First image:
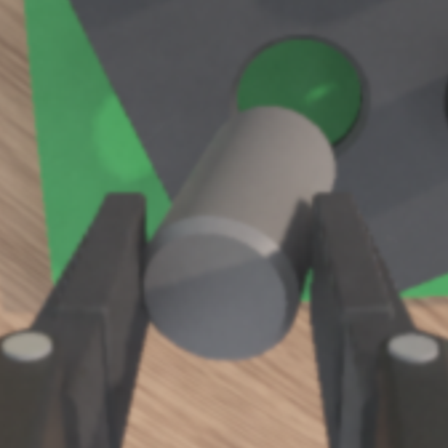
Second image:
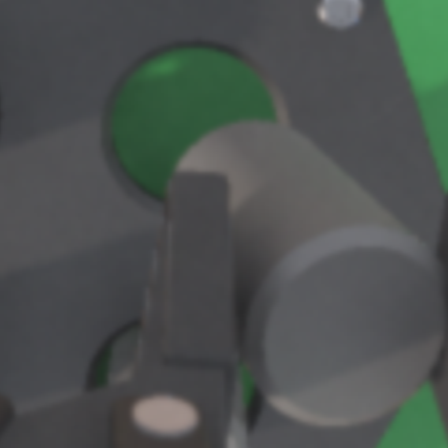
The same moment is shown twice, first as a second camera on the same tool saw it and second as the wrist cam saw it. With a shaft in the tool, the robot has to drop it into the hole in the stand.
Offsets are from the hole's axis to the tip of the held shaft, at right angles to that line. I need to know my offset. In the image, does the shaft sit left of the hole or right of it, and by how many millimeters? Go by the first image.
Left of it, 7 mm

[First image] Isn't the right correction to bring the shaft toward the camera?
No

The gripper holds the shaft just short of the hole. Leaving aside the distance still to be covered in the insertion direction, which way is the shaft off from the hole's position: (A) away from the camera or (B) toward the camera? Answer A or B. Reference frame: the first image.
B

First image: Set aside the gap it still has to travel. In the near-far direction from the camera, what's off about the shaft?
It's too near the camera.

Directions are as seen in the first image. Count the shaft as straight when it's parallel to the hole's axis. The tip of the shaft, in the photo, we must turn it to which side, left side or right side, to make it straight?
left
